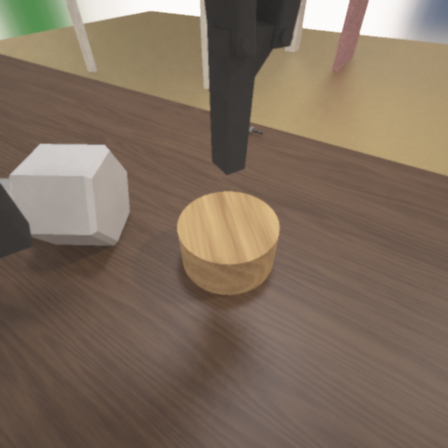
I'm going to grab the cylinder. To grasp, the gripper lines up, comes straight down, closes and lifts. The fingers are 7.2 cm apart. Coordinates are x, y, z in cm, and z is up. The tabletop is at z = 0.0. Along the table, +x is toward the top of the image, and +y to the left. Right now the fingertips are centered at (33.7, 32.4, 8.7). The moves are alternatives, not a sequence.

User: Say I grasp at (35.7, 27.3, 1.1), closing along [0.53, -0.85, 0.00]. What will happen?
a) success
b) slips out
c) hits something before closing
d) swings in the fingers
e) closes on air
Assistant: b

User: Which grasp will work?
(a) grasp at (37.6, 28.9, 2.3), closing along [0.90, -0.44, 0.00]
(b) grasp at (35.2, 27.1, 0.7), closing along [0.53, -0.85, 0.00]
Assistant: (a)

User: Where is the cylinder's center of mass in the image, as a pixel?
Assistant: (228, 240)
